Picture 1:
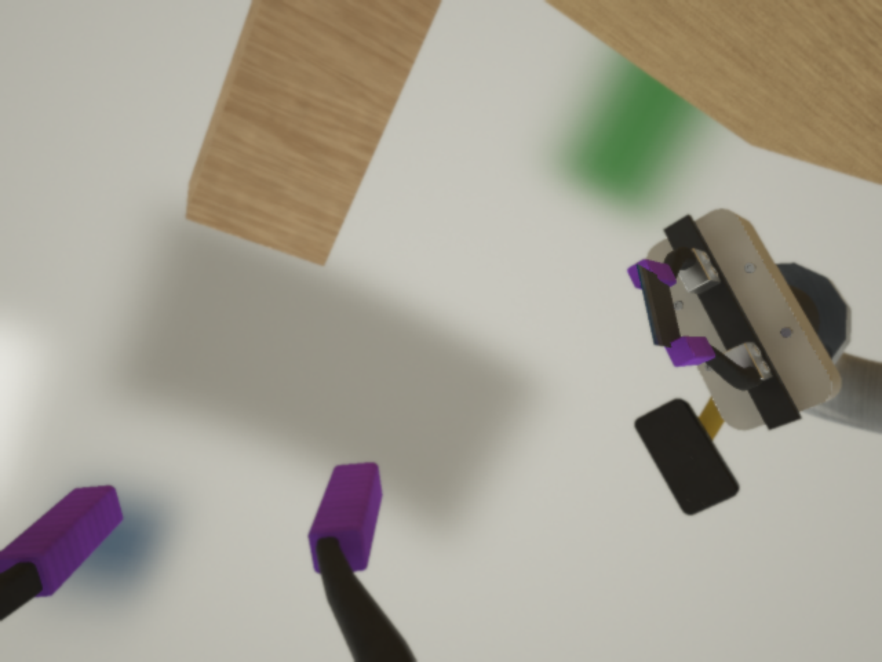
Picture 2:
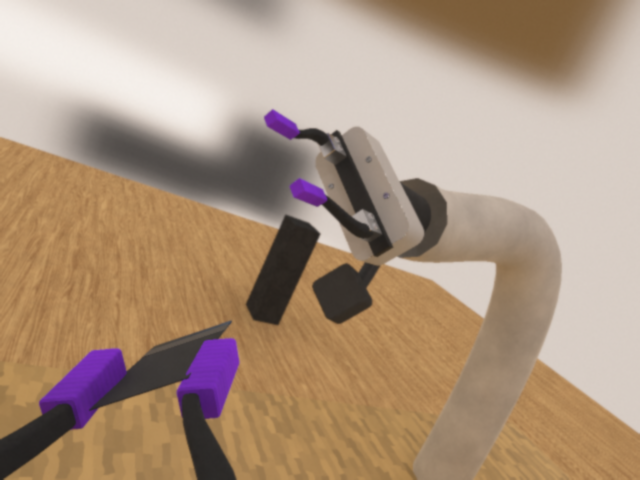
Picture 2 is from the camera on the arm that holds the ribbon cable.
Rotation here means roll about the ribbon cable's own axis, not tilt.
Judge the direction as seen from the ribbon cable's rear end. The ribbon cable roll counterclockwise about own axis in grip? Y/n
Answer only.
Yes

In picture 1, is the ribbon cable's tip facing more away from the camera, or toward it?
Toward

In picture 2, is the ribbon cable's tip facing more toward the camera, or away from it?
Away

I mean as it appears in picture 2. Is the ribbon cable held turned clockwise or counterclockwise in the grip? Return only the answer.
Counterclockwise

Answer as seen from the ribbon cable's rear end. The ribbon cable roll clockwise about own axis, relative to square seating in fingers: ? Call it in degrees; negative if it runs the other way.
-14
